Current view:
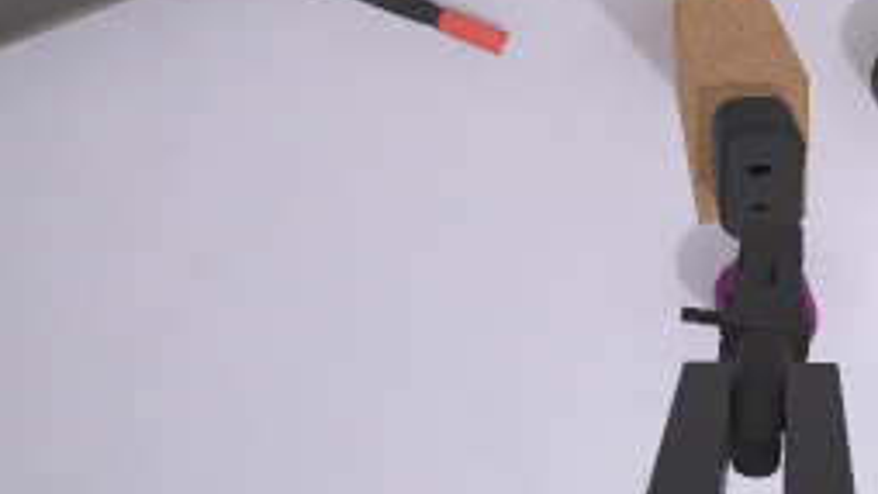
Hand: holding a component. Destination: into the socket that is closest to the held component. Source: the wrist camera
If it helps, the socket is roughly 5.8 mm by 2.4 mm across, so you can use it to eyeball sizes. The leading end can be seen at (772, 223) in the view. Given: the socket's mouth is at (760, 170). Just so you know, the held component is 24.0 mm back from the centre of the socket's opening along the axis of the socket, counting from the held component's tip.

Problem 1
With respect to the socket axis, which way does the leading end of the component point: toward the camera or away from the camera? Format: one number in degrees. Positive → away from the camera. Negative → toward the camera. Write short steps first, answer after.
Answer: Leading end at (772, 223)
50 mm back along its center line: (764, 336)
If it were straight, that would be at (814, 358)
The difference has a component of 32.8 px toward the camera
At about 4.73 px/mm, that's 32.8 / 4.73 = 6.9 mm
Its back end leans asin(6.9 / 50) = 8° that way, so its leading end points away from the camera
Answer: 8
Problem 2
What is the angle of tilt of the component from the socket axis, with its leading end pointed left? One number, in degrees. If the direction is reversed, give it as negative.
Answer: -8
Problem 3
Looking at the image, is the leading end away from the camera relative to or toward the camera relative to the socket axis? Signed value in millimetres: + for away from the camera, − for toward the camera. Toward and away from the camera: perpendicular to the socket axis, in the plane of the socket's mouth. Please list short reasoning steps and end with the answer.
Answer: Leading end at (772, 223), socket at (760, 170)
Gap along the axis ≈ 24.0 mm
Pushed straight in, it lands at (758, 175)
Its miss has a component of 3.9 px away from the camera
Scale that way ≈ 3.89 px/mm
Offset = 3.9 / 3.89 = 1.0 mm
Answer: 1.0
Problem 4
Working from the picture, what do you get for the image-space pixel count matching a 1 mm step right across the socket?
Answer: 4.4
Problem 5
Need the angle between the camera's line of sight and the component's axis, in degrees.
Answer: 23 degrees
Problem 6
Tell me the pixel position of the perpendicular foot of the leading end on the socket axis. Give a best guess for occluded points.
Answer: (775, 219)
